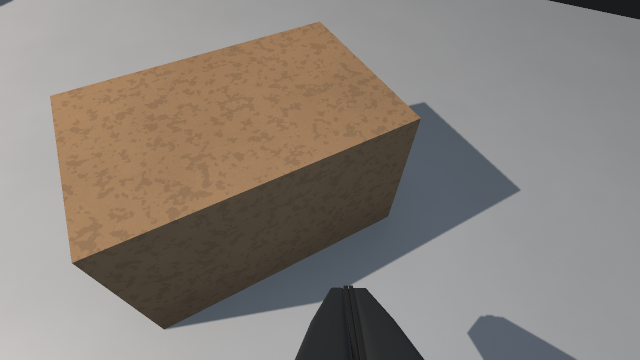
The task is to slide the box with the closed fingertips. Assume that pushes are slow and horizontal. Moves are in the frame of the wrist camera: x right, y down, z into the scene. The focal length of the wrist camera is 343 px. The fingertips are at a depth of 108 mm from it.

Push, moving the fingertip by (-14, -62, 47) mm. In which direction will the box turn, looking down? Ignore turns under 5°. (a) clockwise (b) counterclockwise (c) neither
b

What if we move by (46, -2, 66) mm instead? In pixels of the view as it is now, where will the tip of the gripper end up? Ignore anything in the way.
(428, 250)

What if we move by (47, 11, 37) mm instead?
(450, 293)
